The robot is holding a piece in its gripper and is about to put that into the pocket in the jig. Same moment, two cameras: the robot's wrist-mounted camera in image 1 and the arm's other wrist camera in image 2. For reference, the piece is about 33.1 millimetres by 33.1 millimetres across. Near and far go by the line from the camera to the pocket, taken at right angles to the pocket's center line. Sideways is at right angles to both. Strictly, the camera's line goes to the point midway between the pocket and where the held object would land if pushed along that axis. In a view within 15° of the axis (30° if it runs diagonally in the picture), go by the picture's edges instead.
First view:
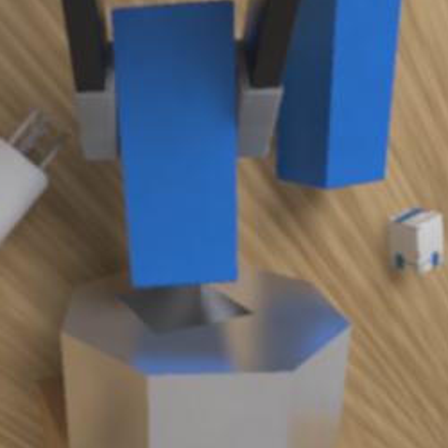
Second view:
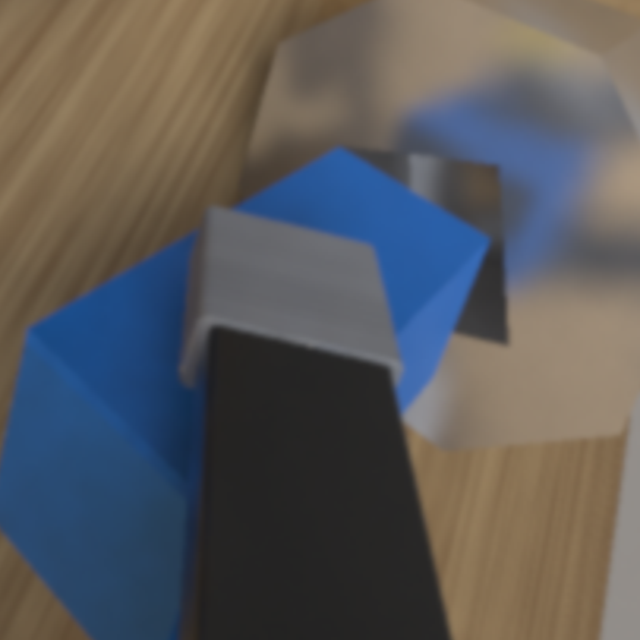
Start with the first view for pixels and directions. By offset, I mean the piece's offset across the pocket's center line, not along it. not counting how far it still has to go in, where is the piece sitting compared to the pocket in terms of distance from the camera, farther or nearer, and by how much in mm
farther, 1 mm

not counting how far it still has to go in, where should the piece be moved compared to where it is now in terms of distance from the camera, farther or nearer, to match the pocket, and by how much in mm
nearer, 1 mm

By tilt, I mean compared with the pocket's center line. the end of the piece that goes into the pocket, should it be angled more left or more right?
left

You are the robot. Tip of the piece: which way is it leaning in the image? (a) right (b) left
a

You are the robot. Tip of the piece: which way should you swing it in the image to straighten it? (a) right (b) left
b

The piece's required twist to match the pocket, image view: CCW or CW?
CCW
